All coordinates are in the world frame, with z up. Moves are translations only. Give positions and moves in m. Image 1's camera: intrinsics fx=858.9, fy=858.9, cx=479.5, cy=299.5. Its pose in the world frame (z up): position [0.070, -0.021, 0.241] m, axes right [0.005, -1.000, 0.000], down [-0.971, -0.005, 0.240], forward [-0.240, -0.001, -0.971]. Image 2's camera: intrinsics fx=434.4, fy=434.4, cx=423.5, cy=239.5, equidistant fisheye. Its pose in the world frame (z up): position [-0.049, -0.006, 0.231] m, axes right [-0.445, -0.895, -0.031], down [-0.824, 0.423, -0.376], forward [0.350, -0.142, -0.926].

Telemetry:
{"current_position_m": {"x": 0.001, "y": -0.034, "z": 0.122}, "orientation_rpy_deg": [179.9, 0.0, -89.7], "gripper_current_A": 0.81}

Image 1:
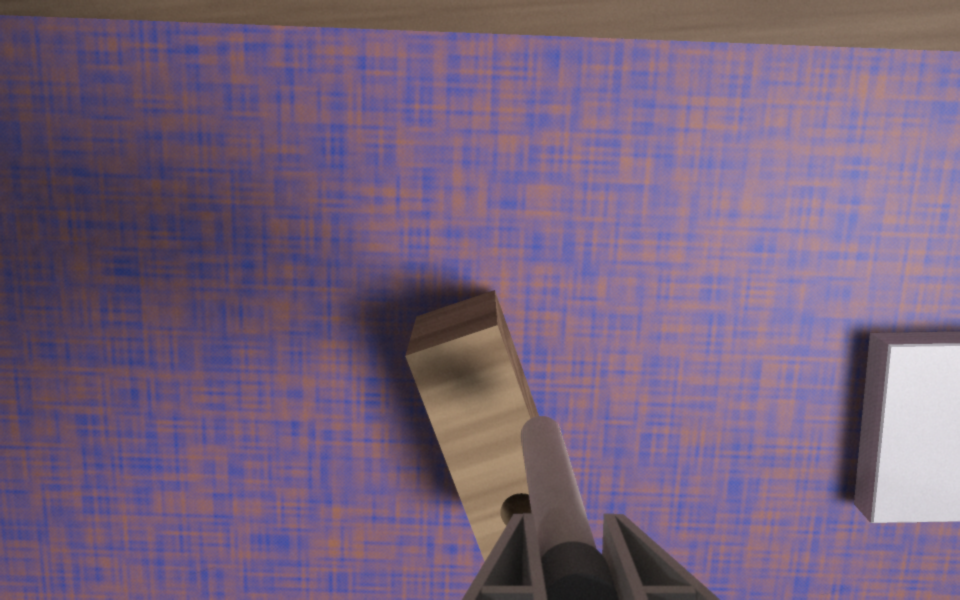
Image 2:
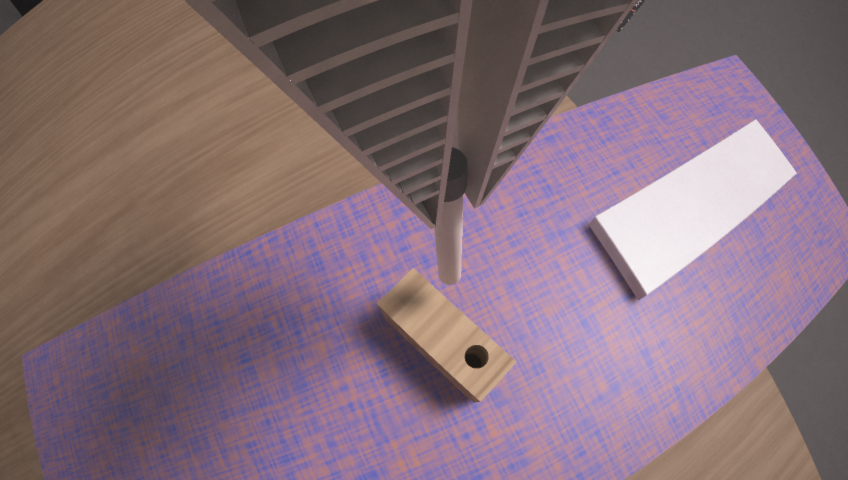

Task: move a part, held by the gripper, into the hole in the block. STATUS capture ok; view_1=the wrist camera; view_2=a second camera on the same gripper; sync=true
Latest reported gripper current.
0.81 A

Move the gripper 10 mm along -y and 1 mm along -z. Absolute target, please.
{"x": 0.001, "y": -0.044, "z": 0.121}
